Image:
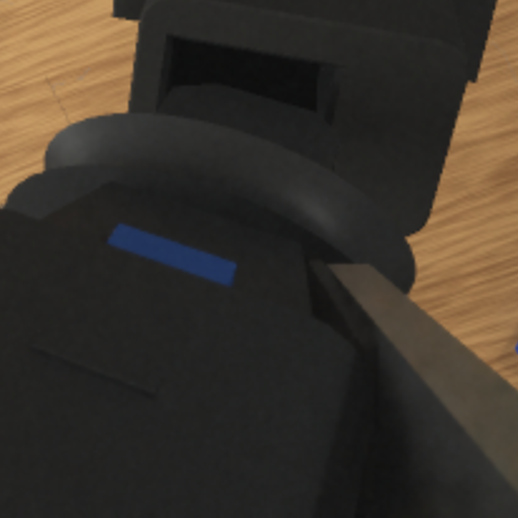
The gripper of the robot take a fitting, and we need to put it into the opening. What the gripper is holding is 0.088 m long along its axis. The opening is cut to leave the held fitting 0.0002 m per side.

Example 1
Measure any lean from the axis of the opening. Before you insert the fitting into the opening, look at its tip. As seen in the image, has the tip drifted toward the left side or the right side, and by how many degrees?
The right side, 10 degrees
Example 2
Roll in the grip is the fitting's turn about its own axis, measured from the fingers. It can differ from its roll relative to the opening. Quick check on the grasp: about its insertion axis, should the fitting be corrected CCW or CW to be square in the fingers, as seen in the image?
CCW
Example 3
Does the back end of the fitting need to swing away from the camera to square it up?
Yes
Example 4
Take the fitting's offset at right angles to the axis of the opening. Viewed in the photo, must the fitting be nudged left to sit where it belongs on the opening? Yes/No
Yes
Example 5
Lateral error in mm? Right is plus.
2.4 mm
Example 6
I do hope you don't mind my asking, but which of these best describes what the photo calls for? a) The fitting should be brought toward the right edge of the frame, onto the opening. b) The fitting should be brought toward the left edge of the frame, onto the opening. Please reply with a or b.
b
